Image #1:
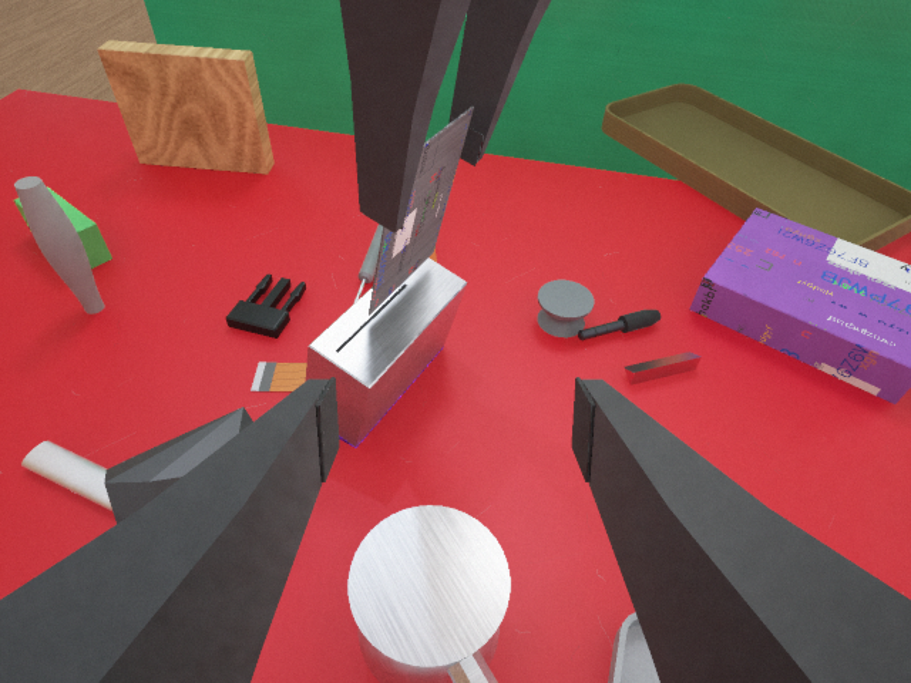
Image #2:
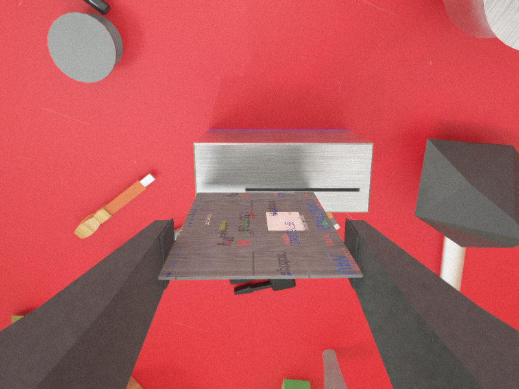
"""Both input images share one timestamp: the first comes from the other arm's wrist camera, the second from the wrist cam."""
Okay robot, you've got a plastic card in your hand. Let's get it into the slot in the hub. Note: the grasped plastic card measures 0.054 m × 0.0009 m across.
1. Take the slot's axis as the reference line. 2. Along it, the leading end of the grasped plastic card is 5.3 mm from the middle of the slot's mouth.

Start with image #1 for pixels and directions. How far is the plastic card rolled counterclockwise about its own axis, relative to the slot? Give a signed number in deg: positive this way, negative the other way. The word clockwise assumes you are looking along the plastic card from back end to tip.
0

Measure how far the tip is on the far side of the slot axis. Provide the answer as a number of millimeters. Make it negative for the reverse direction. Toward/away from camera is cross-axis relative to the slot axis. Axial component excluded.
+20.1

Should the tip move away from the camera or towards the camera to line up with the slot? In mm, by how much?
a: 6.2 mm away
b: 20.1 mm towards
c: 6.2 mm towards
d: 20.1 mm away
b

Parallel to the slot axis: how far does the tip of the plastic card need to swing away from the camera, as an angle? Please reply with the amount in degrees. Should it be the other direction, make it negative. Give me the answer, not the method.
-1
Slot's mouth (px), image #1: x=373, y=316
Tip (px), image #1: x=402, y=282
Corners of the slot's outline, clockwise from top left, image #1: x=336, y=349, x=404, y=284, x=406, y=286, x=339, y=351
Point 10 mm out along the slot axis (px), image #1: x=376, y=302
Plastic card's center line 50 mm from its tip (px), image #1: x=420, y=206
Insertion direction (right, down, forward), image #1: [-0.23, 0.58, 0.78]
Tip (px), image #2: x=255, y=193
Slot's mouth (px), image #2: x=302, y=190
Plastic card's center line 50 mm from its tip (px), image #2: x=258, y=230
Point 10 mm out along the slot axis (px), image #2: x=304, y=195
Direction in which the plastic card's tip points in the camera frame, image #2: [-0.03, -0.26, 0.96]
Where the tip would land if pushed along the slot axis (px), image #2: x=255, y=190
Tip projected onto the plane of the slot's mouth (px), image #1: x=400, y=289

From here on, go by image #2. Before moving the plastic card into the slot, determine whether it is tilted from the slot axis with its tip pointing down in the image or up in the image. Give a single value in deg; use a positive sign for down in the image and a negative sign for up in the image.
0

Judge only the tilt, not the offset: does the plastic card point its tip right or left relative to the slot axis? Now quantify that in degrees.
Left, 1°
